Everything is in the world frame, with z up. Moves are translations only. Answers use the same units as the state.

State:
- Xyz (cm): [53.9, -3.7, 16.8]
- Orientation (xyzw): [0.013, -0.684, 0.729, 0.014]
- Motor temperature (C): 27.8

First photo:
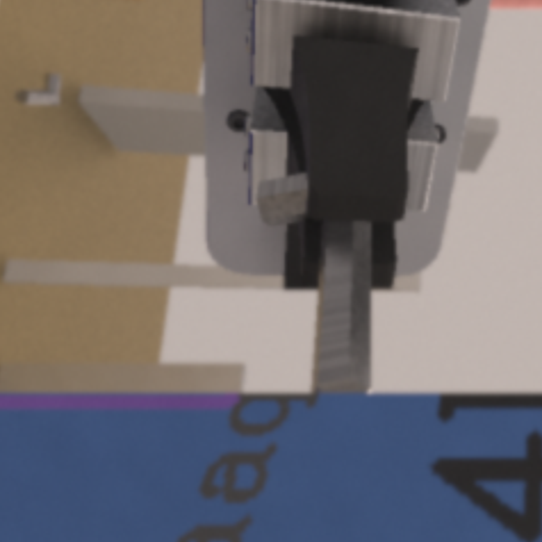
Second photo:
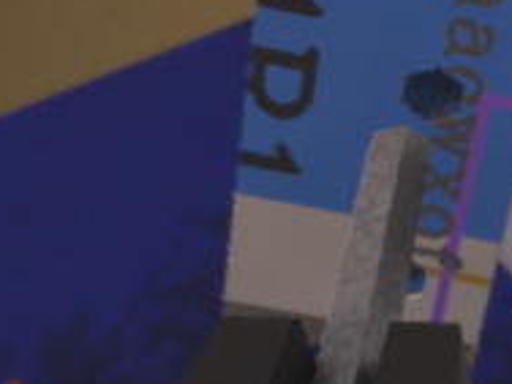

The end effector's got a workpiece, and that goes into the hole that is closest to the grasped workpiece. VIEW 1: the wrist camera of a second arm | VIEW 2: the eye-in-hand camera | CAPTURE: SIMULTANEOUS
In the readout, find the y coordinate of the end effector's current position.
-3.7

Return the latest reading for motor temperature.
27.8 C
